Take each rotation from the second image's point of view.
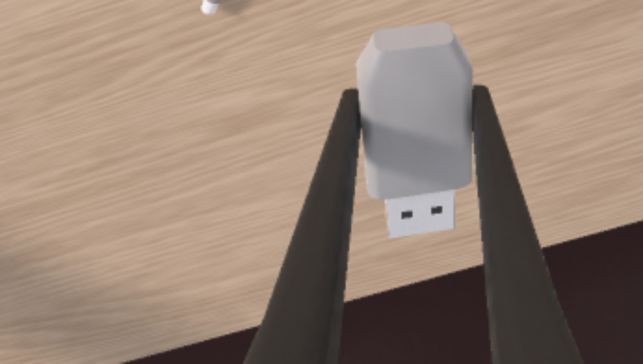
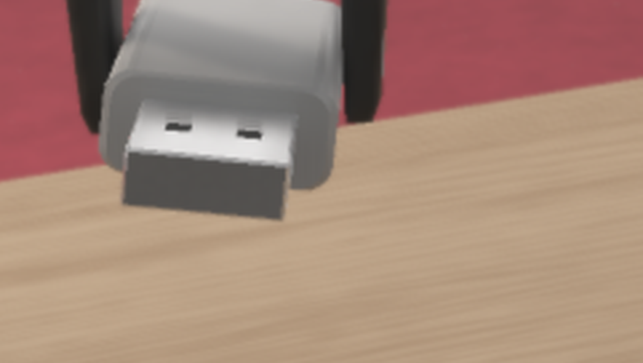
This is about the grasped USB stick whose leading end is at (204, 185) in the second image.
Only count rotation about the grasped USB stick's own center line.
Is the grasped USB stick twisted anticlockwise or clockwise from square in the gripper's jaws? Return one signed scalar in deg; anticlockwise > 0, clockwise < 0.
-9
